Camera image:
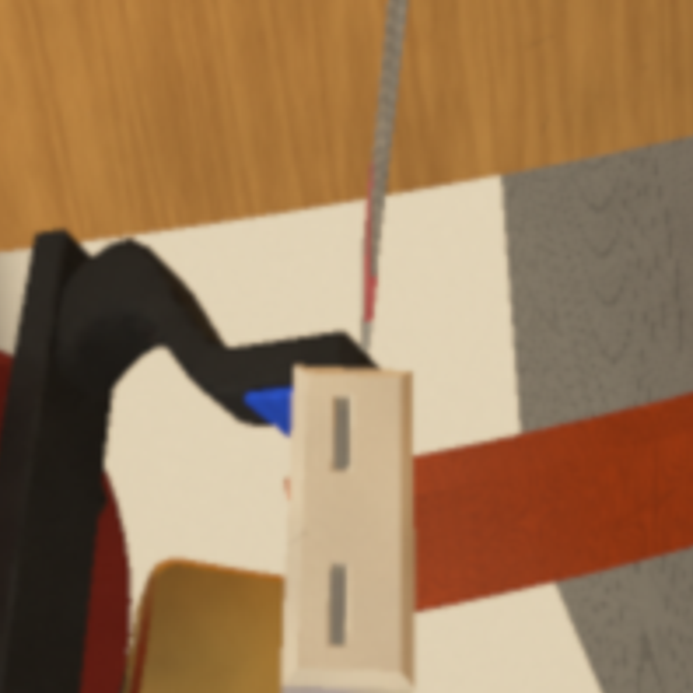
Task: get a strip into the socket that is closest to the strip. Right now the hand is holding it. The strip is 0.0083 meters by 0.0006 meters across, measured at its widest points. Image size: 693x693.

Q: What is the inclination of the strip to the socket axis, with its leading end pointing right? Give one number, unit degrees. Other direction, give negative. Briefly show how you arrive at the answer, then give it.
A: Leading end at (366, 294)
30 mm back along its center line: (396, 6)
If it were straight, that would be at (392, 6)
The difference has a component of 3.9 px right
At about 20.26 px/mm, that's 3.9 / 20.26 = 0.2 mm
Its back end leans asin(0.2 / 30) = 0° that way
So: 0

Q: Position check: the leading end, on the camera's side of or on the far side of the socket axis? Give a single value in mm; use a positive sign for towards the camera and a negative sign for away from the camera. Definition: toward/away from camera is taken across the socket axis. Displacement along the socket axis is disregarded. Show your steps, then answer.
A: Leading end at (366, 294), socket at (338, 603)
Gap along the axis ≈ 69.0 mm
Pushed straight in, it lands at (340, 587)
Its miss has a component of 16.7 px away from the camera
Scale that way ≈ 8.54 px/mm
Offset = 16.7 / 8.54 = 2.0 mm
So: -2.0
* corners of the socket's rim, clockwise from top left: (331, 563), (347, 563), (346, 644), (330, 644)
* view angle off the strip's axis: 28°
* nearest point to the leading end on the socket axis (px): (364, 320)
